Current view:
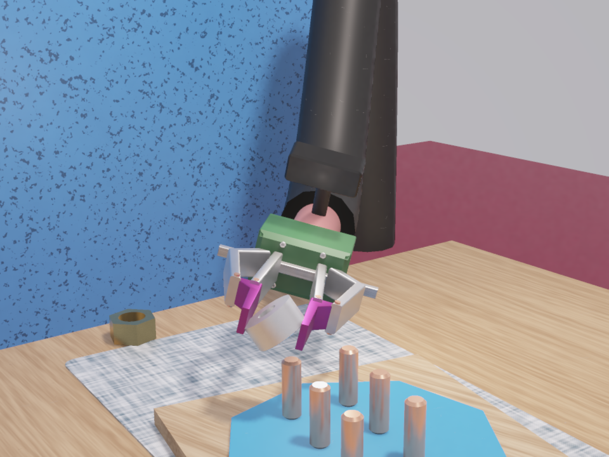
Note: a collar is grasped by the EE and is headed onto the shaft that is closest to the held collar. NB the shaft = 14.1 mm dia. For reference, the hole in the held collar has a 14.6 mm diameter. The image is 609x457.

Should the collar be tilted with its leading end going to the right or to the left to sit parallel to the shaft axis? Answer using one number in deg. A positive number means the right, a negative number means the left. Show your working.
Leading end at x=282, y=334
10 mm back along its center line: x=274, y=322
If it were straight, that would be at x=282, y=320
The difference has a component of 8.0 px to the left
At about 1.43 px/mm, that's 8.0 / 1.43 = 5.6 mm
Its top leans asin(5.6 / 10) = 34° that way, so its leading end points to the right
Answer: -34
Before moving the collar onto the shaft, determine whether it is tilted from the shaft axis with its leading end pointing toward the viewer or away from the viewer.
Toward
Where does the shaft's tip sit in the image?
x=291, y=359
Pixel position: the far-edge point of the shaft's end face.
x=291, y=356
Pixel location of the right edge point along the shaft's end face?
x=298, y=359
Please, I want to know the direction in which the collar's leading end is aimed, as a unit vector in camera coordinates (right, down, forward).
[0.57, 0.81, 0.13]
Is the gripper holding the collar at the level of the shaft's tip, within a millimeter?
No
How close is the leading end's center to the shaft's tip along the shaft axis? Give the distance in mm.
18.6 mm
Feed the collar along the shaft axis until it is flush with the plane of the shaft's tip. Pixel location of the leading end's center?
x=283, y=358
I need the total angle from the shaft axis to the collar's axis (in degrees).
35
